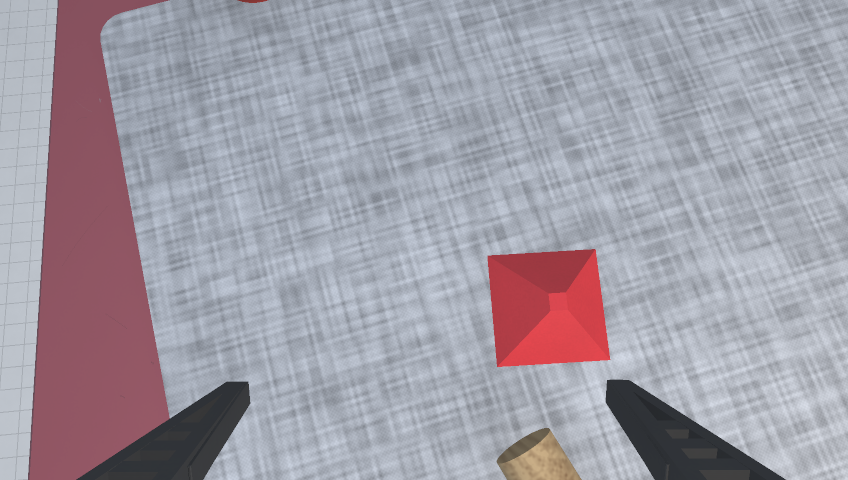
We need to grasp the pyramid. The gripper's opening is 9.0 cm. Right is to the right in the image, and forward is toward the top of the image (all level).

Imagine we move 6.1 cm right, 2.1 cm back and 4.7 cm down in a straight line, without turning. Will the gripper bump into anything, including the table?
No
